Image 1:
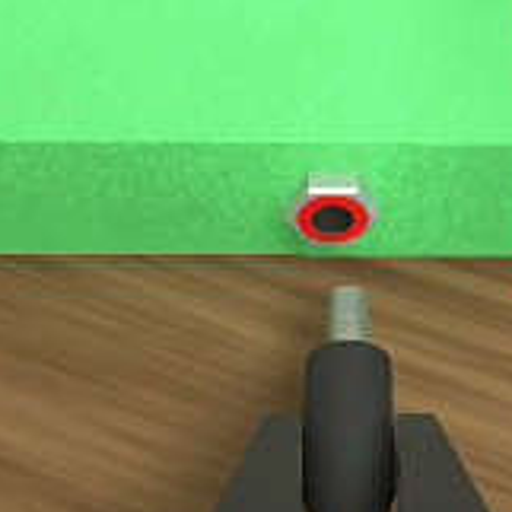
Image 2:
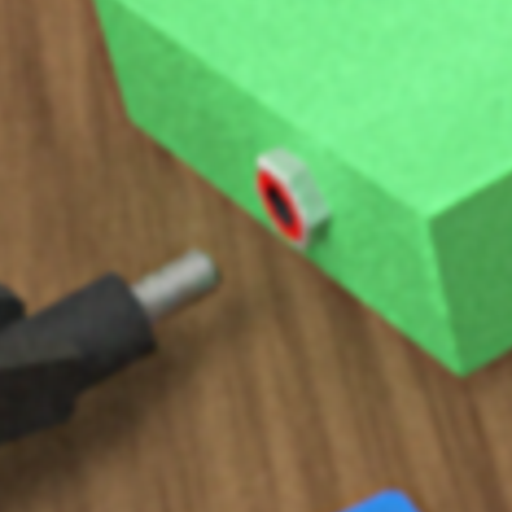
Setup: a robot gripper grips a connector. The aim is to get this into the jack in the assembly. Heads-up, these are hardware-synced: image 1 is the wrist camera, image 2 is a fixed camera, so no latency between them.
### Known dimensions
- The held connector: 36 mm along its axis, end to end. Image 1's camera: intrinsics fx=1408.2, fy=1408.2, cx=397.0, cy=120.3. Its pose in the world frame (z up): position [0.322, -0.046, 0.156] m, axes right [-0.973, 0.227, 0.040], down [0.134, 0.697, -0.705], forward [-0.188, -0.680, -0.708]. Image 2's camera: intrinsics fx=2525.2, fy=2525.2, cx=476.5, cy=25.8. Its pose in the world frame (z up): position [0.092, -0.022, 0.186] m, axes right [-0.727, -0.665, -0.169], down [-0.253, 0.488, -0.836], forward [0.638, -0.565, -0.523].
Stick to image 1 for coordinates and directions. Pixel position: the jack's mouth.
(332, 219)

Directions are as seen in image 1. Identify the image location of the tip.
(347, 294)

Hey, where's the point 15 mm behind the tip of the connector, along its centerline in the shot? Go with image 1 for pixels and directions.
(348, 393)

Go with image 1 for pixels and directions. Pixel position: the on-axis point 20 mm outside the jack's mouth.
(331, 342)

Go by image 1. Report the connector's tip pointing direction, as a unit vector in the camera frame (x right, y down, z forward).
[-0.03, -0.71, 0.70]

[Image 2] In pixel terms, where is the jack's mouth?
(280, 206)

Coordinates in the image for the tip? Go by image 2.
(211, 267)

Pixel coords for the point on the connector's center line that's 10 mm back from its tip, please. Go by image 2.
(139, 308)

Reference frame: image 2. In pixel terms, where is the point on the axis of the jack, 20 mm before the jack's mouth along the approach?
(137, 284)

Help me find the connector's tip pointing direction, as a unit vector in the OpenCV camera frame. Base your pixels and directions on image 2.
[0.80, -0.43, 0.43]

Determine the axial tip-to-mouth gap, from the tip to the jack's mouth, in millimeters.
11

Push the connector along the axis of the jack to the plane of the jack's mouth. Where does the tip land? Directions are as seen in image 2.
(291, 223)

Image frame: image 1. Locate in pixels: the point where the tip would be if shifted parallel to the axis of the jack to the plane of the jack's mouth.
(347, 227)

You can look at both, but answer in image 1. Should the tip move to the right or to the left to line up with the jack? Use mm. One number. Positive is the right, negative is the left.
-2

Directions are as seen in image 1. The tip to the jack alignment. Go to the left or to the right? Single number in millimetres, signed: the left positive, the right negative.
+2

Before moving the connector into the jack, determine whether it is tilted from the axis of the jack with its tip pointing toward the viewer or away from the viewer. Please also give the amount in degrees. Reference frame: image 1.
0.0°

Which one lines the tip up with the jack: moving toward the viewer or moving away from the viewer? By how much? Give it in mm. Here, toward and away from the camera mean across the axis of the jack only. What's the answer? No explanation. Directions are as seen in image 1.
2 mm toward

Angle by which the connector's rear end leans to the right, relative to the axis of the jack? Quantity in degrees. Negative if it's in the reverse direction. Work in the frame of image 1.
0.0
